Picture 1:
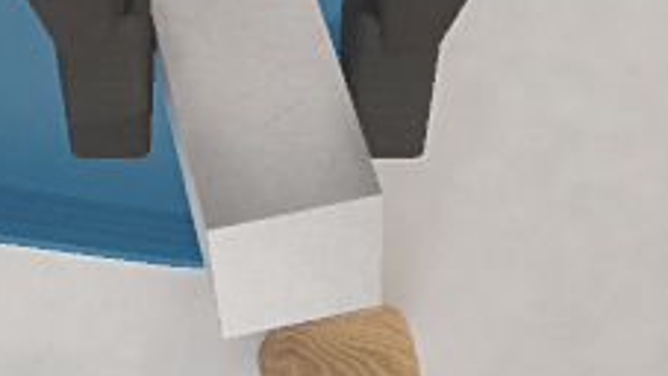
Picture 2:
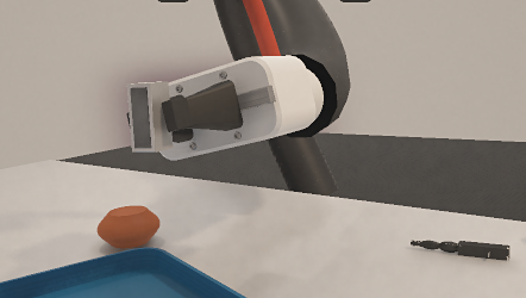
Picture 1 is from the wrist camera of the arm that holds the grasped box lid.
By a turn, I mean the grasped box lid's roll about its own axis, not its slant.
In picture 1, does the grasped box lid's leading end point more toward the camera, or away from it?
away
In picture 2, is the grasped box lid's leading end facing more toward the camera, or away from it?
toward
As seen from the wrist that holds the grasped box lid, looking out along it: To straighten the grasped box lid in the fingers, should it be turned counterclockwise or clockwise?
clockwise
